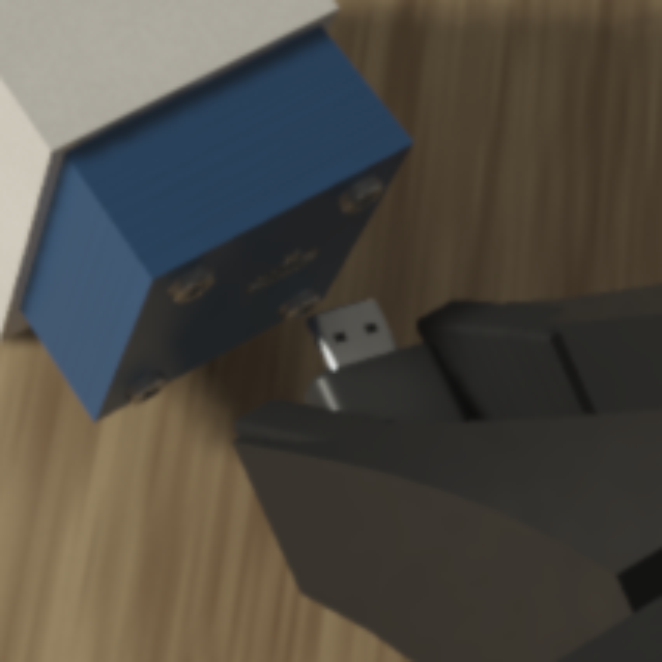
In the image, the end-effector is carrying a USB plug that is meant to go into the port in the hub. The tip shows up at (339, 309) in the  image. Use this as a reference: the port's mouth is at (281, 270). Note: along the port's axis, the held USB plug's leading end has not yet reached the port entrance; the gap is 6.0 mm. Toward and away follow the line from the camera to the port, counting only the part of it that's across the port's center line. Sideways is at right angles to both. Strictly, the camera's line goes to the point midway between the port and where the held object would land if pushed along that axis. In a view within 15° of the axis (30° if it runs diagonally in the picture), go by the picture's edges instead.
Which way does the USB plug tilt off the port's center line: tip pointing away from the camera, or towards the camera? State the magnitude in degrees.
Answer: 5 degrees away
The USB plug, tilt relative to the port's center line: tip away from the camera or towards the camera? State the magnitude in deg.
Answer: 5 degrees away
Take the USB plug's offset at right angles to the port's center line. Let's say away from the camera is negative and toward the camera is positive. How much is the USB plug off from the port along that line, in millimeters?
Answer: -4.1 mm
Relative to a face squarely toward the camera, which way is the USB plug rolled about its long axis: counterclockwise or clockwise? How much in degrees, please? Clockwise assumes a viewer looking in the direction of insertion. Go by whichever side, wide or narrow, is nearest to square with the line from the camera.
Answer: 22 degrees clockwise
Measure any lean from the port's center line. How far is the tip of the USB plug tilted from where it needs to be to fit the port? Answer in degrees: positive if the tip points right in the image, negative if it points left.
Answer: +11°
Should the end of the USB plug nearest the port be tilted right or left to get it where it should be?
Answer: left
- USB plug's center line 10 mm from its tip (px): (379, 393)
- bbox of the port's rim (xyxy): [248, 251, 314, 290]
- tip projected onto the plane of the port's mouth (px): (306, 264)
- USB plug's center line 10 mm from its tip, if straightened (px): (396, 386)
